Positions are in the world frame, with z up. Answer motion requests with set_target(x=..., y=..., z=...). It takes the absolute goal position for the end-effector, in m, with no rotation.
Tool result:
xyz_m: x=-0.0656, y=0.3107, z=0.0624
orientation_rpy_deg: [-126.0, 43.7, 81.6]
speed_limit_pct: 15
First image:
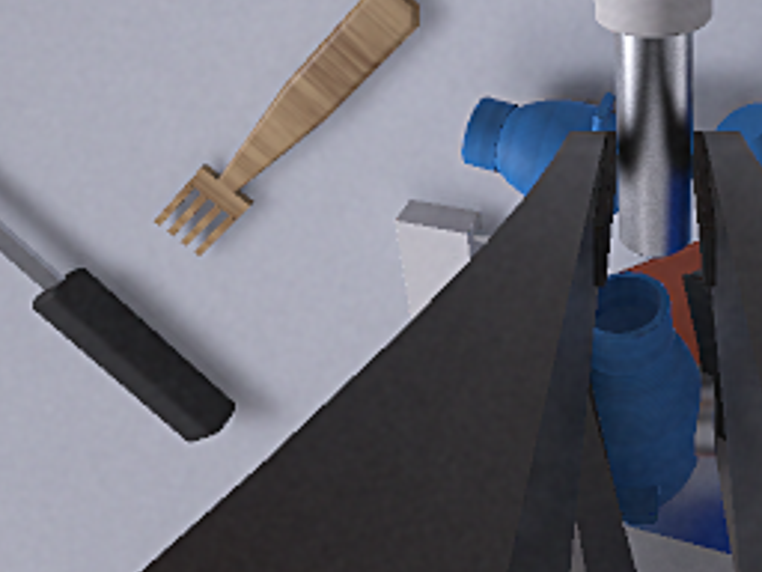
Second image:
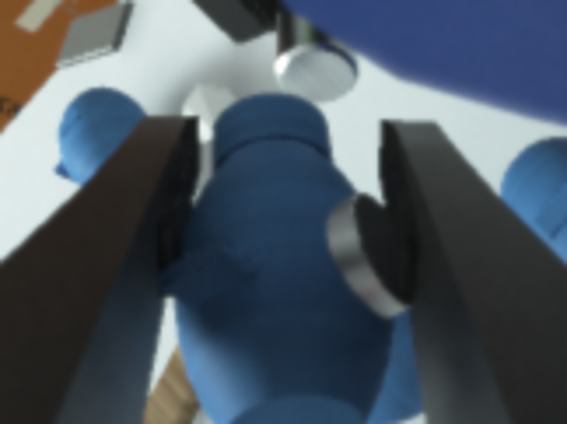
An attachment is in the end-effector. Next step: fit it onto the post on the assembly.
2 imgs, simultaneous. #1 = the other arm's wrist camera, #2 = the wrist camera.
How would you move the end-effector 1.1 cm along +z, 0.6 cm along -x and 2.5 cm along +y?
set_target(x=-0.0716, y=0.3357, z=0.0734)
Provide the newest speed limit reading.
15%
